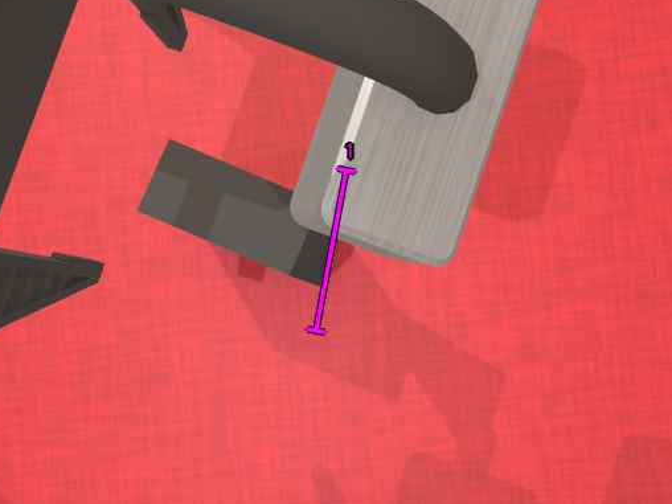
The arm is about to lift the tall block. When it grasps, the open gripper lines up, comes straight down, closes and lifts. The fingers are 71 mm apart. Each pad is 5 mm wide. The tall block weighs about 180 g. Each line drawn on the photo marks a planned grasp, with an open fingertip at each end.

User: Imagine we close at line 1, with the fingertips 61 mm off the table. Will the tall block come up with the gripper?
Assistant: No
